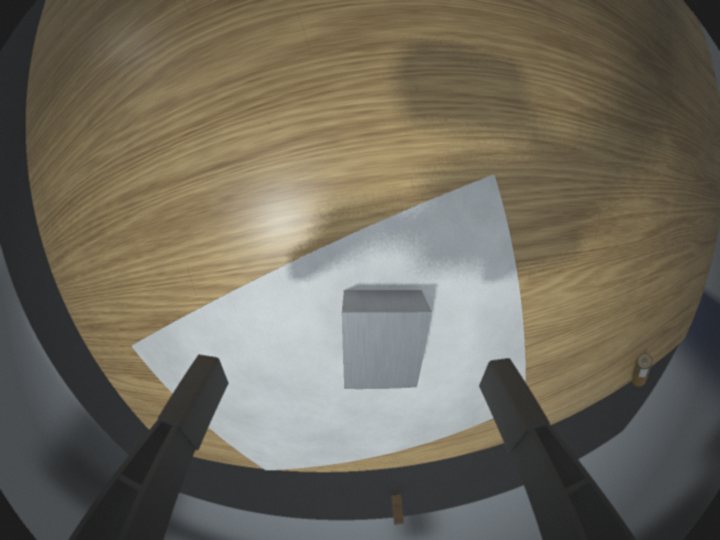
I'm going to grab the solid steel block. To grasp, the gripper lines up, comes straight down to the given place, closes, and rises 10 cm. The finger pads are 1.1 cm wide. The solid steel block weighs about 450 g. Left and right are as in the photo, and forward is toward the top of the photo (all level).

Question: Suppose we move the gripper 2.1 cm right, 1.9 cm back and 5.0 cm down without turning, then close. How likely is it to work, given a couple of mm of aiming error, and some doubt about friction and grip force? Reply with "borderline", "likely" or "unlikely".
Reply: likely

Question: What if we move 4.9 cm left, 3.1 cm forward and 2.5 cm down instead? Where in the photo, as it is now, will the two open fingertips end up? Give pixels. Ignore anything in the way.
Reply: (146, 266) and (349, 268)

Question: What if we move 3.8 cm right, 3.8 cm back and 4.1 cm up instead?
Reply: (327, 525) and (558, 481)

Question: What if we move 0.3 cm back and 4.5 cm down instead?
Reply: (261, 314) and (447, 316)

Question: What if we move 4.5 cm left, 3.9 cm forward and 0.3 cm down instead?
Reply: (113, 270) and (360, 275)

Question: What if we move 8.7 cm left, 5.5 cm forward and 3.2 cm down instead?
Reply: (101, 220) and (247, 203)

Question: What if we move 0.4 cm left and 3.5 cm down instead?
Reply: (245, 318) and (446, 322)

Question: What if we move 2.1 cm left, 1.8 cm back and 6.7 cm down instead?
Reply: (245, 314) and (398, 318)
